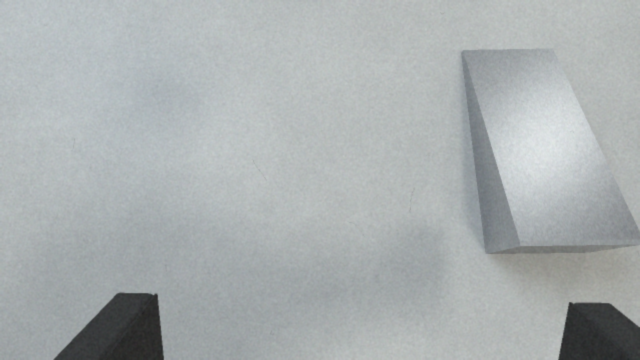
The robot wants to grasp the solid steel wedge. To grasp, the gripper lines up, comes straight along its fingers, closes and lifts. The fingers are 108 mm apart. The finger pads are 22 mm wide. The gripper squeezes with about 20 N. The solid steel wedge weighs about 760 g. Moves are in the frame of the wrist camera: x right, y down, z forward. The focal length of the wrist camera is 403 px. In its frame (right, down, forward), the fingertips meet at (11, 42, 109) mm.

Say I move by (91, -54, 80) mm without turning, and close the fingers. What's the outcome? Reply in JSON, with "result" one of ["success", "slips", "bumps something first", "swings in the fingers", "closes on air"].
{"result": "success"}

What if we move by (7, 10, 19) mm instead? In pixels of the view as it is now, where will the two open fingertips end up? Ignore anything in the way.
(205, 338) and (546, 345)

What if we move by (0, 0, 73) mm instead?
(224, 269) and (464, 274)

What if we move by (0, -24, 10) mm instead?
(174, 234) and (541, 241)

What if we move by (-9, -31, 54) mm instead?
(191, 202) and (458, 207)
